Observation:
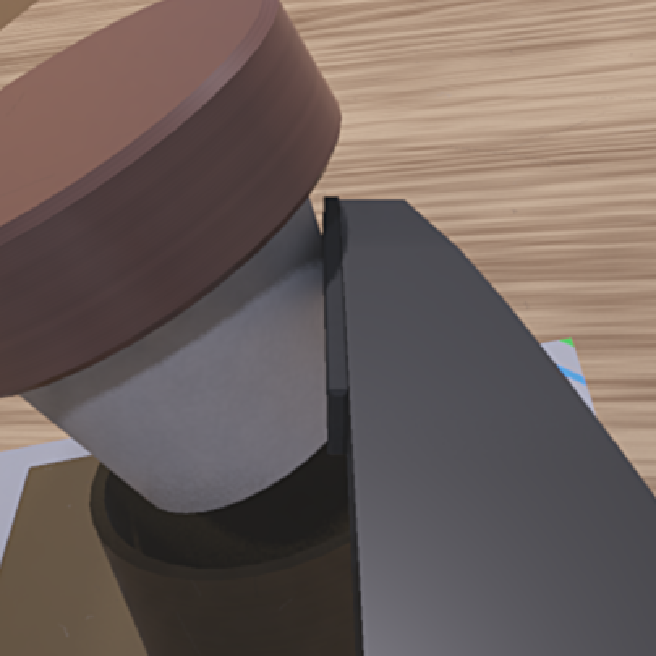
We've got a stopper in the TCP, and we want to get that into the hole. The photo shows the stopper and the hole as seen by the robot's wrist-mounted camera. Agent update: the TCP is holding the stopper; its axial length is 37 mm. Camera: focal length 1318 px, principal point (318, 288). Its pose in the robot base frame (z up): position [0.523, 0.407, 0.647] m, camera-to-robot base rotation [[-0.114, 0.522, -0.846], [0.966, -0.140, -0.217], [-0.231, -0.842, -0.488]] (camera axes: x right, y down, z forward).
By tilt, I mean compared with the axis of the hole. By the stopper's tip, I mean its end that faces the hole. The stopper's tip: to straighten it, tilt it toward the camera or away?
Away, by 4°.
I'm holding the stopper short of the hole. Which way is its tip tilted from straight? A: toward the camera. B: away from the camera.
A
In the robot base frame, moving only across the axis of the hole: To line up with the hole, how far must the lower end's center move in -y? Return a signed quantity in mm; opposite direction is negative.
0.0
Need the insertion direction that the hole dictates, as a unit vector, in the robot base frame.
[0.00, 0.00, -1.00]
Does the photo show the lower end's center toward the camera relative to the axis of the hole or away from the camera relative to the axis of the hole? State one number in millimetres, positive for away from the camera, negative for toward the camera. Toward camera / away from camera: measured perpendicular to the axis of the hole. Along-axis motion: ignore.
-0.2
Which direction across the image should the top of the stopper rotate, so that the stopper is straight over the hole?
Right
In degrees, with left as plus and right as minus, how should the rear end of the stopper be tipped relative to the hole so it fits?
-15°
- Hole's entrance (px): (262, 452)
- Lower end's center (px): (250, 418)
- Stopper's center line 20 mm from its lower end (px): (145, 265)
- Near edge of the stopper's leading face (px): (269, 485)
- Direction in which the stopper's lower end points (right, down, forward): [0.48, 0.77, 0.43]
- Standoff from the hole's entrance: 4.6 mm
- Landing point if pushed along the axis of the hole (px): (262, 453)
